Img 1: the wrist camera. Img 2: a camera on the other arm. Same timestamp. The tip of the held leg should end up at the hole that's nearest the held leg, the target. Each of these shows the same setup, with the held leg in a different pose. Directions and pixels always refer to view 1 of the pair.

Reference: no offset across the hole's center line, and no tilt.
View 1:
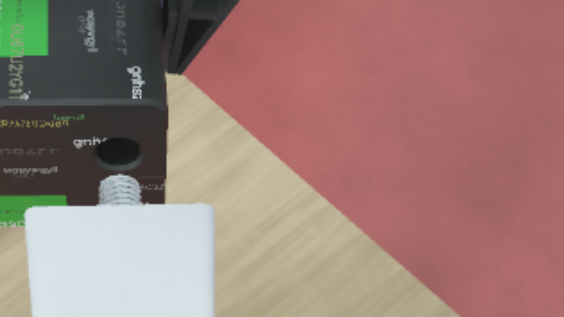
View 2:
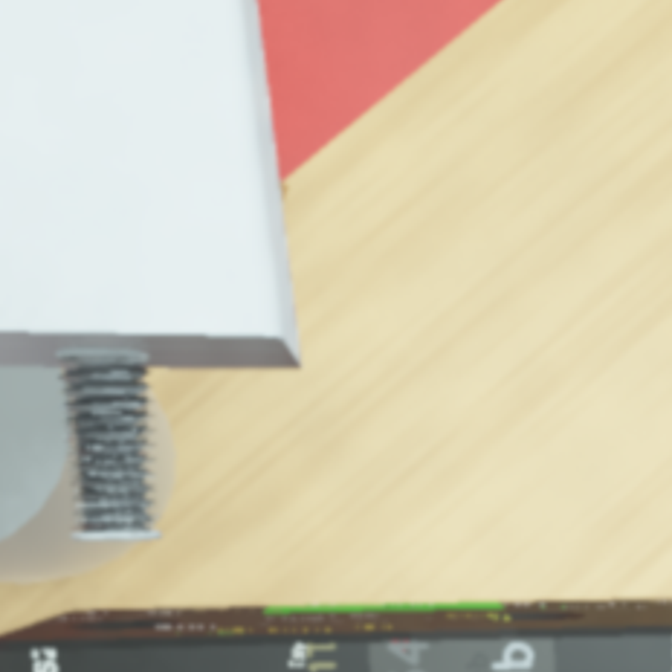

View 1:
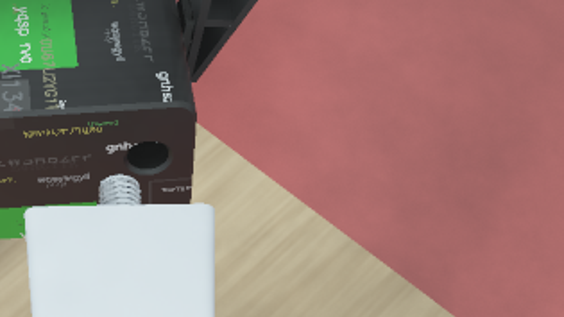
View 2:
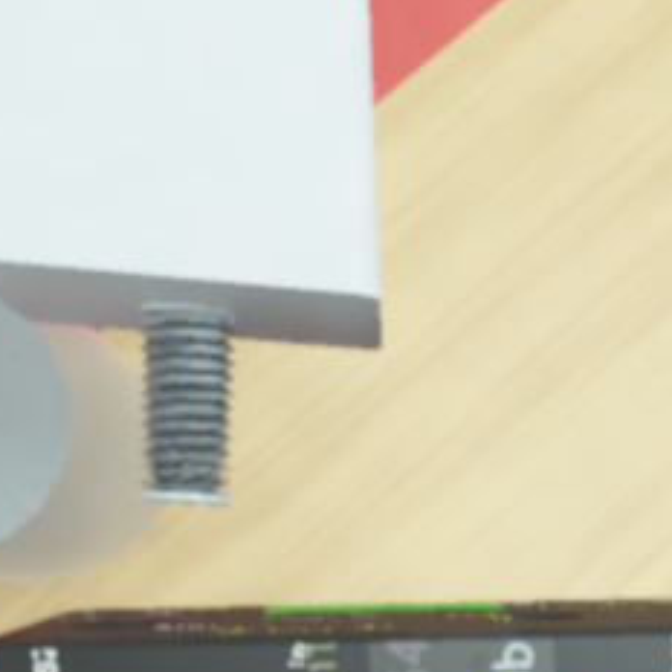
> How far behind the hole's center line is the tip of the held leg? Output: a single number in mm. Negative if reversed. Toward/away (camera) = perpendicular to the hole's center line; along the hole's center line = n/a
-6
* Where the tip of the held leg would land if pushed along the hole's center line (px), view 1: x=114, y=143
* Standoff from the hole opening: 11 mm

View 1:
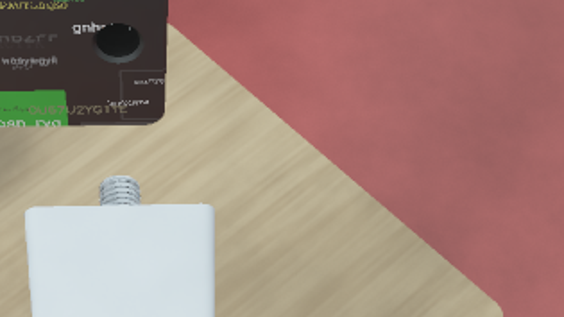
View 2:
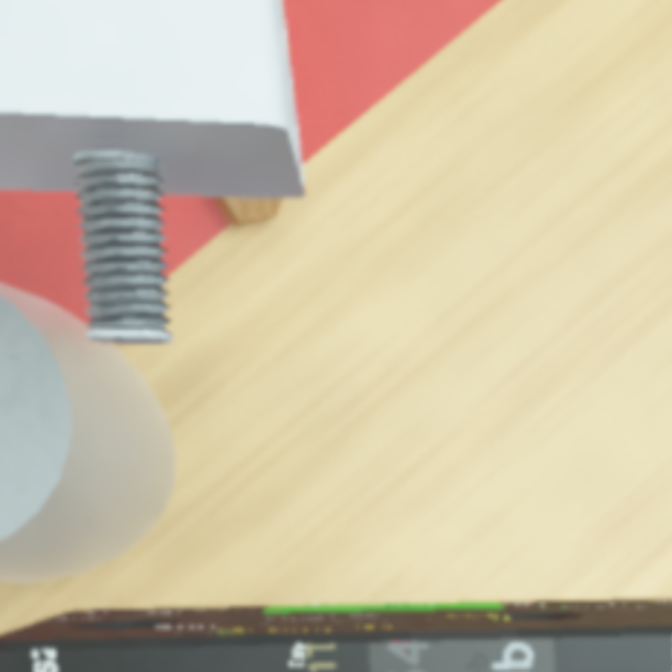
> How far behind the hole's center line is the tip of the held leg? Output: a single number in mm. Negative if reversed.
11
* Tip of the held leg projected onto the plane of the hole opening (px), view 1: x=115, y=83
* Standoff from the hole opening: 26 mm

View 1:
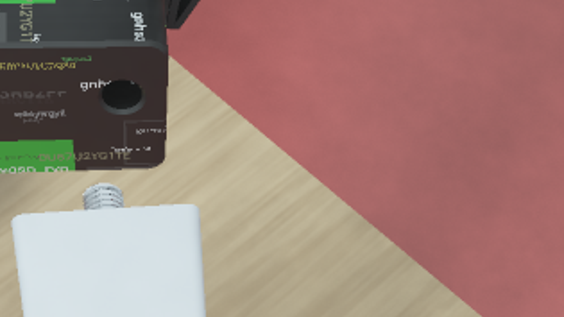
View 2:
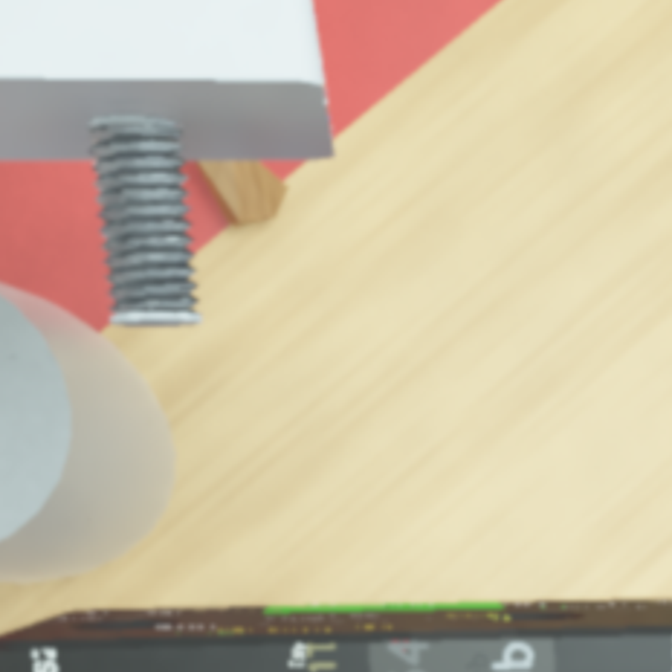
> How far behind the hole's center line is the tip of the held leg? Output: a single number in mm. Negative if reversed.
-2
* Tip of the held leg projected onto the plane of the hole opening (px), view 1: x=98, y=92
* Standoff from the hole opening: 27 mm

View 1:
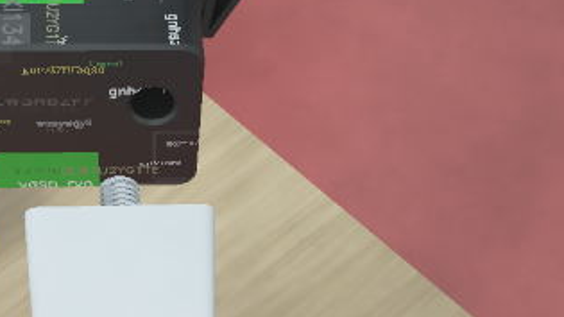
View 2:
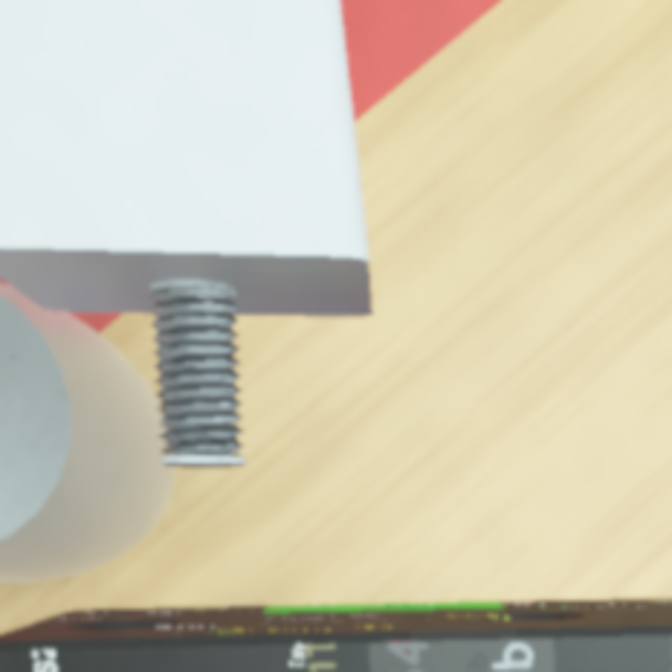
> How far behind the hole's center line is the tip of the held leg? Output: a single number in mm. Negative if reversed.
7
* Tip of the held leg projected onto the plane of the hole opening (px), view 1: x=117, y=131
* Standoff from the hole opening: 14 mm
